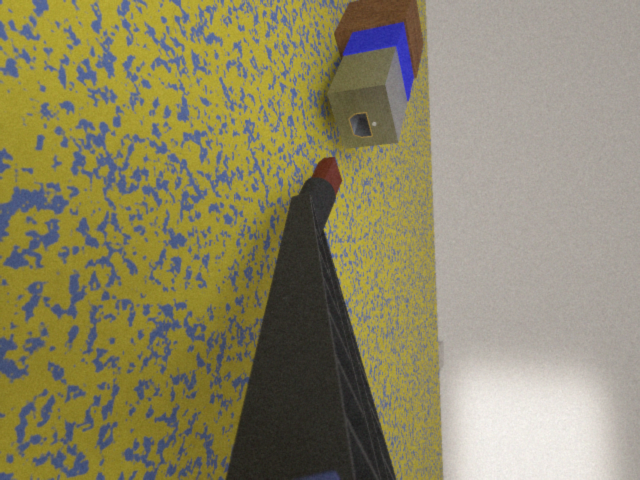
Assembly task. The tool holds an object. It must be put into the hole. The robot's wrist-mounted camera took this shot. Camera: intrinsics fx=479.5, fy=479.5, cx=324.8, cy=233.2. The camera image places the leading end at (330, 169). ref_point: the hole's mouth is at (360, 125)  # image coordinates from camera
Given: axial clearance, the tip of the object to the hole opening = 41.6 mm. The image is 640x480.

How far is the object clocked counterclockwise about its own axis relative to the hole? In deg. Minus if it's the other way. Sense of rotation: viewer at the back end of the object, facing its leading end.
0
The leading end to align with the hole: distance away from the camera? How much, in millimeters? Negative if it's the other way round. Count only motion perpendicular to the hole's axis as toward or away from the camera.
3.2
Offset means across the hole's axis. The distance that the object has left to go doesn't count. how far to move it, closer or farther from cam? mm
farther, 3.2 mm
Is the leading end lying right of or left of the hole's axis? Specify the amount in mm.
Left, 6.7 mm
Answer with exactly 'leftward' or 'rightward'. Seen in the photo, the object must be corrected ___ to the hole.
rightward
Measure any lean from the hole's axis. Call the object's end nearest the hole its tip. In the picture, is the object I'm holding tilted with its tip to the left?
No
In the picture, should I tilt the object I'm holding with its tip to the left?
Yes
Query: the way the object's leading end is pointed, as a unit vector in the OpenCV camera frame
[0.27, -0.68, 0.68]
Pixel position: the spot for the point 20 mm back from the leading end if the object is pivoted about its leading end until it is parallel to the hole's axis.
(319, 200)
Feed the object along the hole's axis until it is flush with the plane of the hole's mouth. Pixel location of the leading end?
(349, 115)
